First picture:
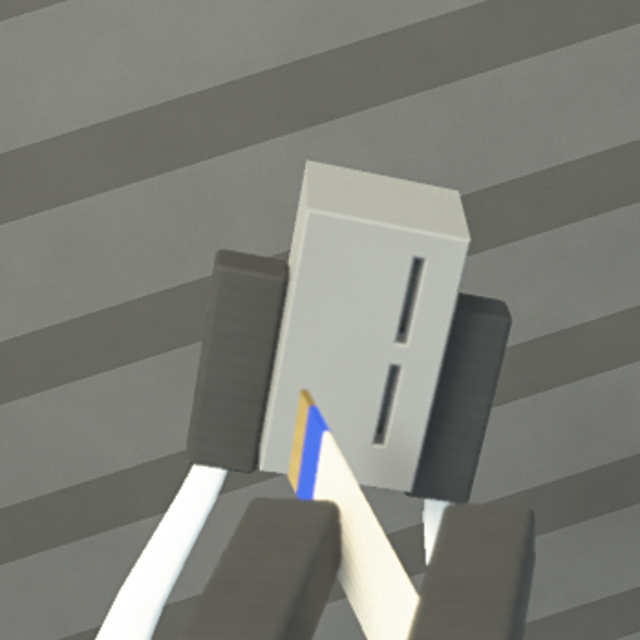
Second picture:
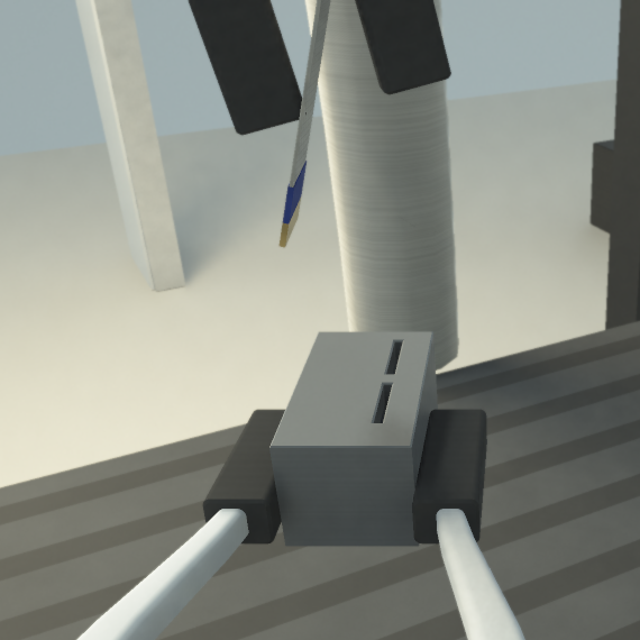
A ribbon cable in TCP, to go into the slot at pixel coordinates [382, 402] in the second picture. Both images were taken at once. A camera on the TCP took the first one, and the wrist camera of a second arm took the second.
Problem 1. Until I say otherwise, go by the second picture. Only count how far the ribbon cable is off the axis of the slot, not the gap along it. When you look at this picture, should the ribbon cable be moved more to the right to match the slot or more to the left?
right
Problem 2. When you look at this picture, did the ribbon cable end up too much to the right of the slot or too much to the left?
left
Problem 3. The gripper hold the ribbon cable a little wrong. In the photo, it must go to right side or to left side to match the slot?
Right side
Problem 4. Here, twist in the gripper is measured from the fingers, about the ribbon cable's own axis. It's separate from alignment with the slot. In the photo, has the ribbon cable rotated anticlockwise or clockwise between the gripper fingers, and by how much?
It has rotated 14° clockwise between the fingers.
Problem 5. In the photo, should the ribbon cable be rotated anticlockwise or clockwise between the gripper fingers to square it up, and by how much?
It should be rotated 14° anticlockwise between the fingers.
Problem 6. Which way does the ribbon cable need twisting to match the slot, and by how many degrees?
Clockwise, 3°
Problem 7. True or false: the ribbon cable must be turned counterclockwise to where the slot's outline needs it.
False
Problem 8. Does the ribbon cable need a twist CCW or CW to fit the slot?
It needs a 3° twist CW.
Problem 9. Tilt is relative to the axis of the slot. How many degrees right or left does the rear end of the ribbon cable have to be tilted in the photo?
15° left.
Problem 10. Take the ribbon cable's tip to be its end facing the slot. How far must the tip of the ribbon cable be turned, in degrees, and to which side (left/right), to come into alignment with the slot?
15 degrees, right
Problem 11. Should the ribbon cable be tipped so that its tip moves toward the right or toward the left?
Its tip should move toward the right.
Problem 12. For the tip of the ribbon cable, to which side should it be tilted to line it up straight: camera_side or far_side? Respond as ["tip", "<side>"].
["tip", "camera_side"]
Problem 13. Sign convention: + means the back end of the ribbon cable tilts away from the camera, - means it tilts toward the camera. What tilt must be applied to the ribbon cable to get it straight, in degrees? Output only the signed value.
+4
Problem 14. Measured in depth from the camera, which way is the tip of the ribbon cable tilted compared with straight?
Away from the camera
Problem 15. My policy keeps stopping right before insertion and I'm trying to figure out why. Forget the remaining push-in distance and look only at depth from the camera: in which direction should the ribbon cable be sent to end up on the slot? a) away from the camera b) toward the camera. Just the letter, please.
b
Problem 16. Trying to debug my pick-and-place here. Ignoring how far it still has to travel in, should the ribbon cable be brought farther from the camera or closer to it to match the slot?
Closer
